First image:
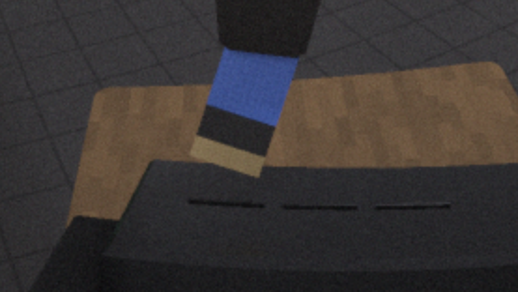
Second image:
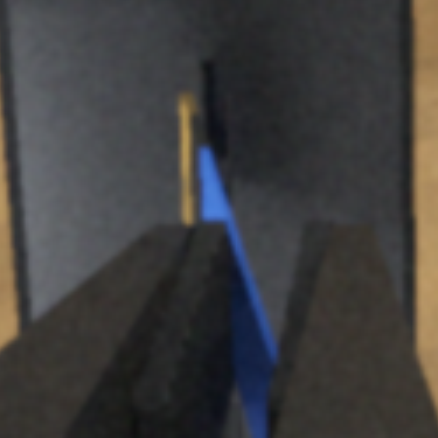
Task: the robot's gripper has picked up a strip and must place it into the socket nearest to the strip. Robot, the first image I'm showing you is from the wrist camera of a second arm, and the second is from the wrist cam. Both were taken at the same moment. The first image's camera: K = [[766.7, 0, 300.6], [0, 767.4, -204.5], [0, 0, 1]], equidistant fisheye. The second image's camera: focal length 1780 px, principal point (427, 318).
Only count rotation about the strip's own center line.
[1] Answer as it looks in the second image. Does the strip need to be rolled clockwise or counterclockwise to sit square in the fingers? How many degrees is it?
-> Counterclockwise, 3.3 deg
